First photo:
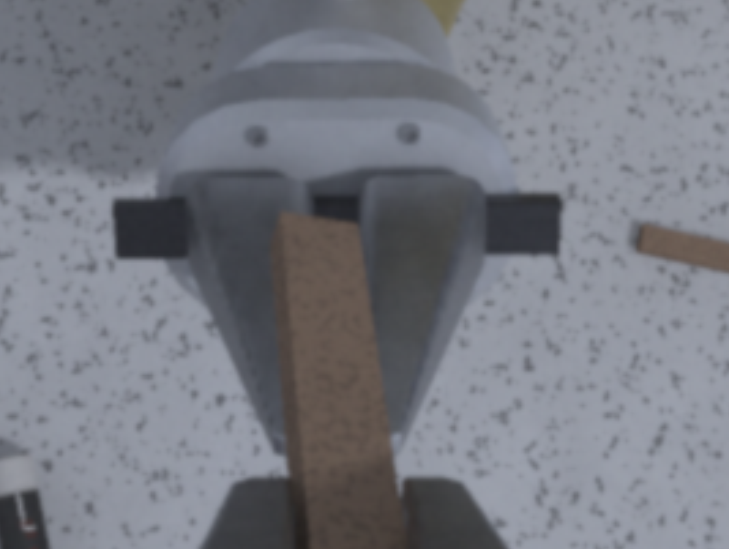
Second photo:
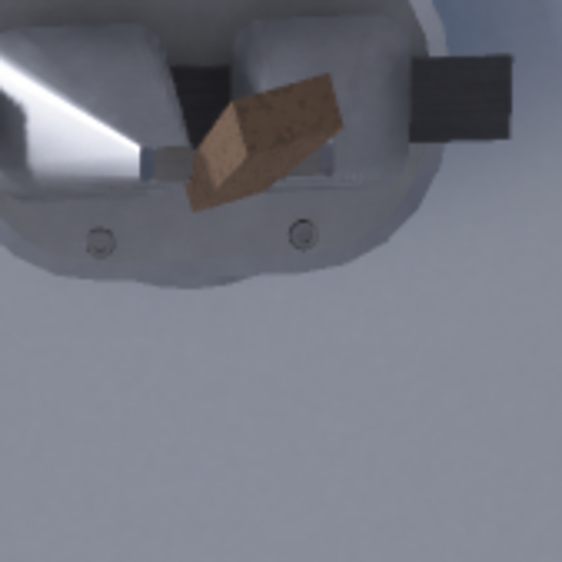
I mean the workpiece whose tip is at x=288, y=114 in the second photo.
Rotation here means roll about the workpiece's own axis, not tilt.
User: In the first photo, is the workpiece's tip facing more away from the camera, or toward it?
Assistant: Away

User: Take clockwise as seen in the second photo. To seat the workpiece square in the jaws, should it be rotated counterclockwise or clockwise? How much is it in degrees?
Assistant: Clockwise, 14 degrees

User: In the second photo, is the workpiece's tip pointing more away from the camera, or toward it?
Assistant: Toward
